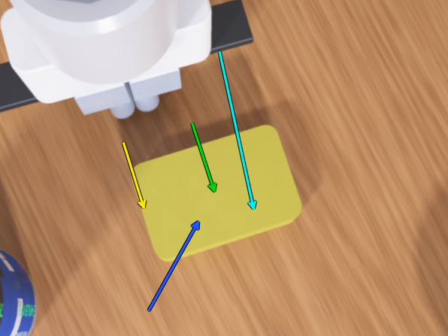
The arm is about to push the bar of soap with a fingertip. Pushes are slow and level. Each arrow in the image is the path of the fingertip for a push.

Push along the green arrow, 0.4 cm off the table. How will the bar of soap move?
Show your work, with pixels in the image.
The push goes from [192, 123] to [214, 190].
In the image, it goes mostly down.
The center of mass is at [216, 194].
The push's line passes through the center of mass.
Pushing down, through the center of mass, slides it with almost no turn.
Answer: It slides along with almost no turn.
